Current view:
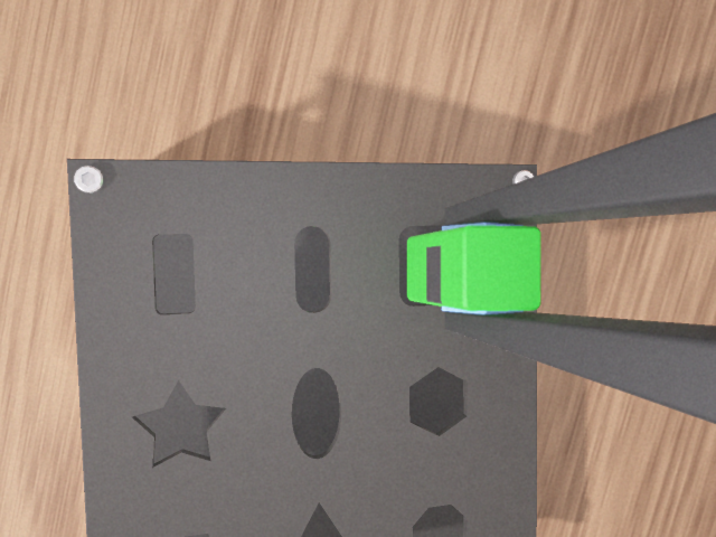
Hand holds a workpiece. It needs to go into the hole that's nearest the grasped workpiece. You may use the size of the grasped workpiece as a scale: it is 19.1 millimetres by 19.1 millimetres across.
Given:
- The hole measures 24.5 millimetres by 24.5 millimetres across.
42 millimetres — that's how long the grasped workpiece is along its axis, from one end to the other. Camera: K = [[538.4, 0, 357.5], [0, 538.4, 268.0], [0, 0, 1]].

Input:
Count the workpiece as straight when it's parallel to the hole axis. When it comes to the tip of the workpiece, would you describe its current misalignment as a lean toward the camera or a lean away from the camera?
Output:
Away
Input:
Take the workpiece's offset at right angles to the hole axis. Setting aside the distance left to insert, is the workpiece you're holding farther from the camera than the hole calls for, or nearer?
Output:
Nearer
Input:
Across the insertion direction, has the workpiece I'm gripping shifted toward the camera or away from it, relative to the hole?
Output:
It has shifted toward the camera.
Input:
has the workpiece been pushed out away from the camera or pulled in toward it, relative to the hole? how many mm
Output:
pulled in toward the camera, 1.5 mm
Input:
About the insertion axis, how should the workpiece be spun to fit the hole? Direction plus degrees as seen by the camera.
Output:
CCW 1.9°
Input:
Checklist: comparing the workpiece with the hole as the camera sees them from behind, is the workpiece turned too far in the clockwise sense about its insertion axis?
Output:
Yes
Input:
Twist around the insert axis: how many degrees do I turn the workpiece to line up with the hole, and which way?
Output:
1.9°, counterclockwise
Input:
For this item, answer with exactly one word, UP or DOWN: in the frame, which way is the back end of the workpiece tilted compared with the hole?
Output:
UP
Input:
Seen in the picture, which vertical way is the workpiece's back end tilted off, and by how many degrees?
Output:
Up, 3.1°
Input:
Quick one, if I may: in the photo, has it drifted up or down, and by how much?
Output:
Down, 1.0 mm
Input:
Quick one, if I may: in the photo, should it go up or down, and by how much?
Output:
Up, 1.0 mm
